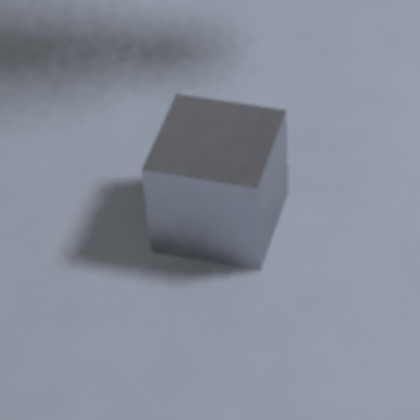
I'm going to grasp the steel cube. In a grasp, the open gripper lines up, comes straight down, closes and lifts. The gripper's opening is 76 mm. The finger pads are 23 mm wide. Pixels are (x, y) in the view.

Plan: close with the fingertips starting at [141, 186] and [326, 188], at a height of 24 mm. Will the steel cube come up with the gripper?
Yes.
